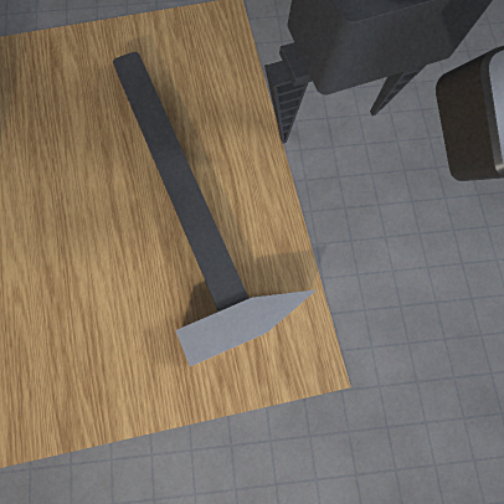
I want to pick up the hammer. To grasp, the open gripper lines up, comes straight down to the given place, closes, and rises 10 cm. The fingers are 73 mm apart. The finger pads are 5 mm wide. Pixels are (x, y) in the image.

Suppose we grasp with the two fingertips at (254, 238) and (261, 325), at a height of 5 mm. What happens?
A finger hits the hammer on the way in.
